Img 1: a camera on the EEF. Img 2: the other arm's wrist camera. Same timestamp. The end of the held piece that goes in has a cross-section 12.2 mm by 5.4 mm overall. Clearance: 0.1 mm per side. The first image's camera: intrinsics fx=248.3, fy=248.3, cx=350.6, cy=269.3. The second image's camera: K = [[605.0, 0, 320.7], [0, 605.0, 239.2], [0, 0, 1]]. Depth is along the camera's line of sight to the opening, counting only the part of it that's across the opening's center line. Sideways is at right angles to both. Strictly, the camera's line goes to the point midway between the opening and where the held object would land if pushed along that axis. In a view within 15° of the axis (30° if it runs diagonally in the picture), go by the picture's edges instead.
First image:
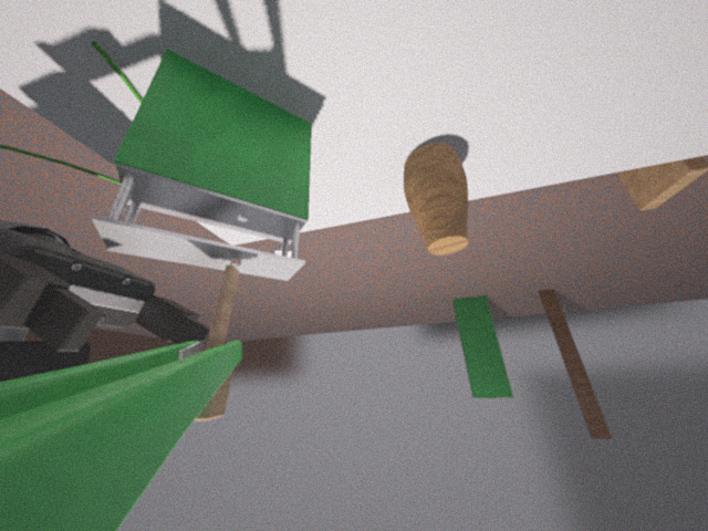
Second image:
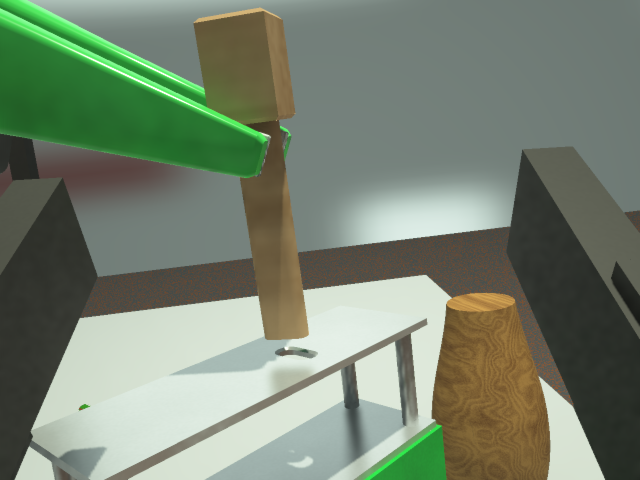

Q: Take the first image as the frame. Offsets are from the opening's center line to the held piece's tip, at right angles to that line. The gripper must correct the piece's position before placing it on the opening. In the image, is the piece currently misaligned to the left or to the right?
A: To the left

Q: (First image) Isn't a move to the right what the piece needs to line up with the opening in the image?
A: Yes

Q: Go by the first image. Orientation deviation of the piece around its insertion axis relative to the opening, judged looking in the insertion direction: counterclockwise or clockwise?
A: counterclockwise

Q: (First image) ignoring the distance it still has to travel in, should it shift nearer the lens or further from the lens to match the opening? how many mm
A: further from the lens, 1.7 mm

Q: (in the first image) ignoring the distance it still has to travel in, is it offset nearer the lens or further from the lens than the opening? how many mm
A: nearer the lens, 1.7 mm

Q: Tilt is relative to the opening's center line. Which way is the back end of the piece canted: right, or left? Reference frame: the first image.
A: It's canted left.

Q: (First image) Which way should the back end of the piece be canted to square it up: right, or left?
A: It should be canted right.

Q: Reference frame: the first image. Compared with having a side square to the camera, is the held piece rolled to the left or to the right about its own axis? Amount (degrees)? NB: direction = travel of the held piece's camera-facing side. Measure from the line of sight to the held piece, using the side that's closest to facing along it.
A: left, 28°
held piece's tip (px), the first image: (232,268)
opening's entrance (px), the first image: (235,263)
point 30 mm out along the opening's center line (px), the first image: (228,307)
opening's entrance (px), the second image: (296,353)
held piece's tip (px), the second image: (287,335)
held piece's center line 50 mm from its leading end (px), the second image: (259,150)
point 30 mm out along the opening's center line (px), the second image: (282,244)
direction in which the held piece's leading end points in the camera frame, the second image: [0.13, 0.97, 0.20]
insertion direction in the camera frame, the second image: [0.11, 0.98, 0.16]
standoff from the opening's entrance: 0.50 cm
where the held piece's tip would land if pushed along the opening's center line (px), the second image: (289,353)
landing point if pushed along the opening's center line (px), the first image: (234,261)
